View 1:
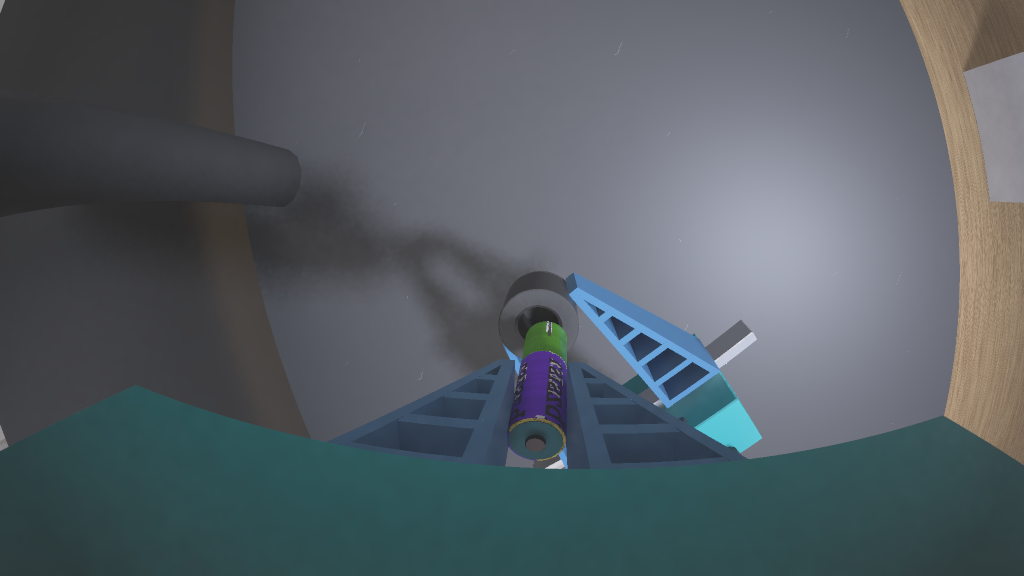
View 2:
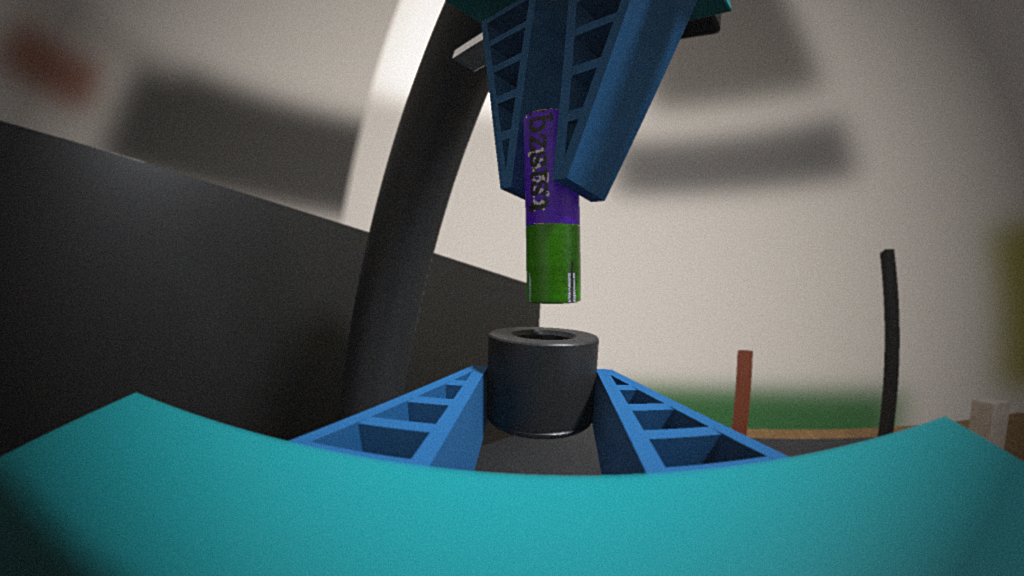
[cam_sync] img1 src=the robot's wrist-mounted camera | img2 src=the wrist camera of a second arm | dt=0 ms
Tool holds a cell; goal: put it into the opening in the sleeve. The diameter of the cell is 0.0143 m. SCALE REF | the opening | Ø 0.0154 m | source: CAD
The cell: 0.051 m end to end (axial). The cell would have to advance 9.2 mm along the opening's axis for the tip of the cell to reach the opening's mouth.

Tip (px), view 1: [546, 339]
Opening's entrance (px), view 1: [538, 327]
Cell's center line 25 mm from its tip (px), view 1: [542, 381]
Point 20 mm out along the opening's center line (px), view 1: [535, 353]
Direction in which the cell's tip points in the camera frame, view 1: [0.12, -0.37, 0.92]
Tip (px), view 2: [553, 301]
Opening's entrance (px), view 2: [543, 334]
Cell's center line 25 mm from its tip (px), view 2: [552, 206]
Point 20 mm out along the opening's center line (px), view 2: [546, 260]
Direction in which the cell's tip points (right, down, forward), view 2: [0.02, 1.00, 0.07]
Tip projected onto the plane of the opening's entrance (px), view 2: [552, 336]
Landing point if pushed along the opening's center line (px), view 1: [547, 328]
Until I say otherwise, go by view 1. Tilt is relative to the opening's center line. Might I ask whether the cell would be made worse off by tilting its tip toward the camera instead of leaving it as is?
Yes
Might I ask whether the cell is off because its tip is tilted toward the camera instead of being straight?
Yes
